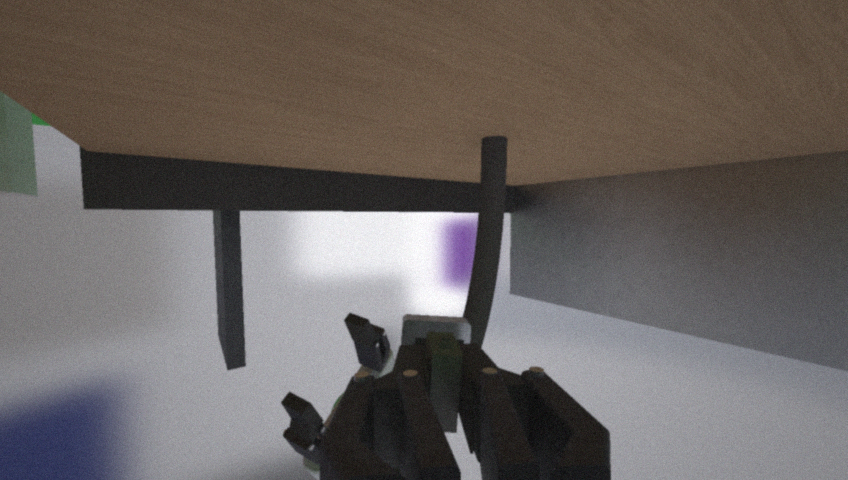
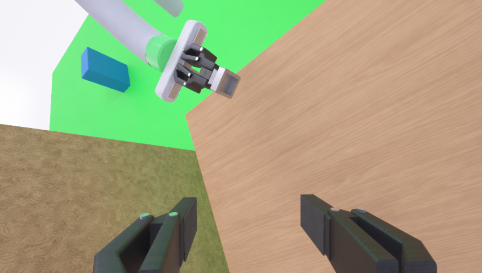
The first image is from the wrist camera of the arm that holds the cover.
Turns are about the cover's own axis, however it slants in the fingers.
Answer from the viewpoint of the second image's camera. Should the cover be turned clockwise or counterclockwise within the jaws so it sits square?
clockwise
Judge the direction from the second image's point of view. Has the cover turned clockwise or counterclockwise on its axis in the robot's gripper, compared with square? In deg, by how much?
4 degrees counterclockwise
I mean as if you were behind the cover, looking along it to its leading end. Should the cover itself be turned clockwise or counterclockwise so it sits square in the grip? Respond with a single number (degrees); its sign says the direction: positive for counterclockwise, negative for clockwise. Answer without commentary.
+4
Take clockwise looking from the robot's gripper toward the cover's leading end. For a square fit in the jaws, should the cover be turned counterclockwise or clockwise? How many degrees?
4 degrees counterclockwise
